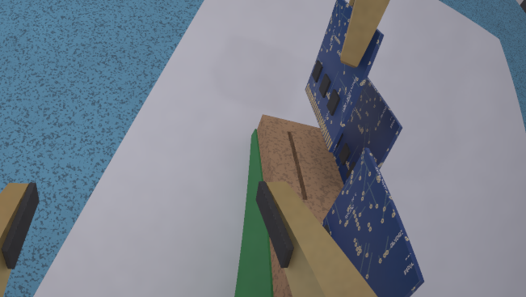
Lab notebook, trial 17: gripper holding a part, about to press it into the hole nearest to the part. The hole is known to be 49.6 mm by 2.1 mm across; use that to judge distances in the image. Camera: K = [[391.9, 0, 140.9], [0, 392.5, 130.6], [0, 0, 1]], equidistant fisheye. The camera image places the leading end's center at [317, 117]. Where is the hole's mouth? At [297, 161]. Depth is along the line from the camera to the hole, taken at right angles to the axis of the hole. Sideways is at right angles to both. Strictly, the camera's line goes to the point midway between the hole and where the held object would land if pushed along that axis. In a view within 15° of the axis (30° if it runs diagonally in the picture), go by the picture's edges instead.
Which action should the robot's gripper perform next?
It's lined up and straight, so push it straight in.

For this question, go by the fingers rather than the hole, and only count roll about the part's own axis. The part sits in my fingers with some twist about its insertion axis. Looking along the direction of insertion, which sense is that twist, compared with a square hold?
Counterclockwise

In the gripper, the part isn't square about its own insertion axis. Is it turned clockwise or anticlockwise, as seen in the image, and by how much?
anticlockwise, 18.2°
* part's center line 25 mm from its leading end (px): [338, 64]
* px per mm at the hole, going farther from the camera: 1.2
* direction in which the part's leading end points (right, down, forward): [-0.14, 0.81, 0.57]
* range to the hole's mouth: 18.0 cm
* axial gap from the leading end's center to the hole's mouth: 23.7 mm
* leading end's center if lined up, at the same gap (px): [317, 117]
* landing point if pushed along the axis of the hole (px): [297, 161]
